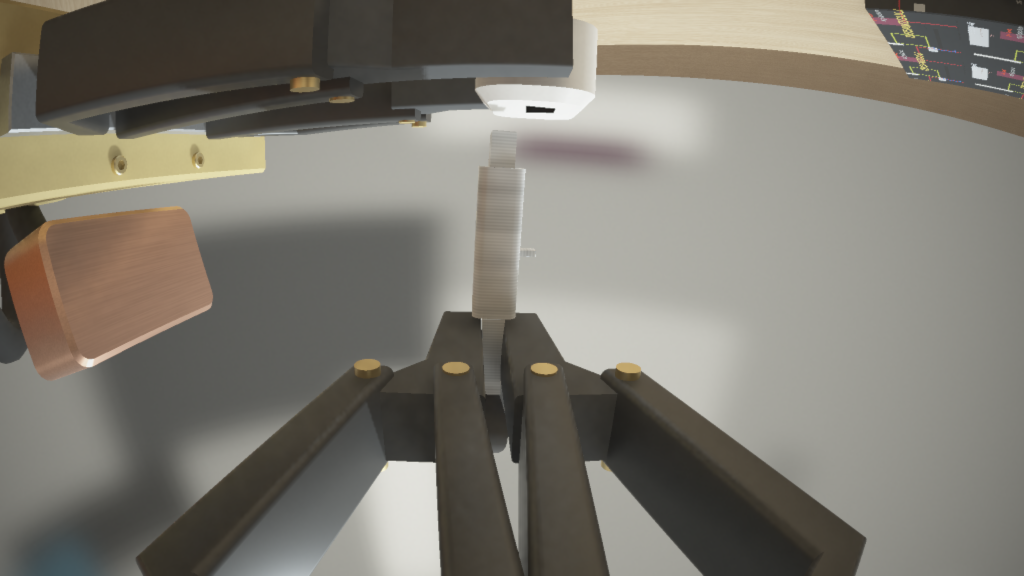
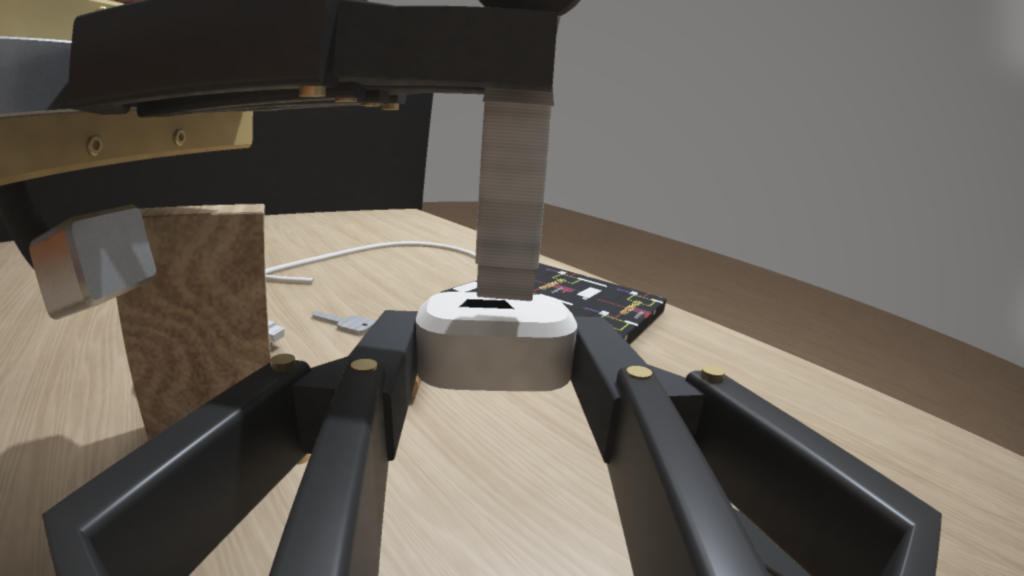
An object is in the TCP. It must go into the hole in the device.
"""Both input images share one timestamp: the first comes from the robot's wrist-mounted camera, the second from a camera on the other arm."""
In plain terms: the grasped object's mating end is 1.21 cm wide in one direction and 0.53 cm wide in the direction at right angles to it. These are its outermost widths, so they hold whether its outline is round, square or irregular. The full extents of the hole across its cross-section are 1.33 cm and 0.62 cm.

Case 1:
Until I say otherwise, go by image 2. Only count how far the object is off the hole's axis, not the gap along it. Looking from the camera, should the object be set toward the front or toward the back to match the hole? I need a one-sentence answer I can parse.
It should be set toward the back.
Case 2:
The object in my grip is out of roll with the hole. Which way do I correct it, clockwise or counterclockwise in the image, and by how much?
Counterclockwise, by 6°.
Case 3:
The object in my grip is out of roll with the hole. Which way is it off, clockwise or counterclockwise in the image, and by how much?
Clockwise, by 6°.
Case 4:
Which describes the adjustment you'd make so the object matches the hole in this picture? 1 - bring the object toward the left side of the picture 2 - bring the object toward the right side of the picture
1
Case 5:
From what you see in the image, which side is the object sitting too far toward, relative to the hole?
The right
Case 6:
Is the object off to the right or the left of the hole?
It's off to the right.
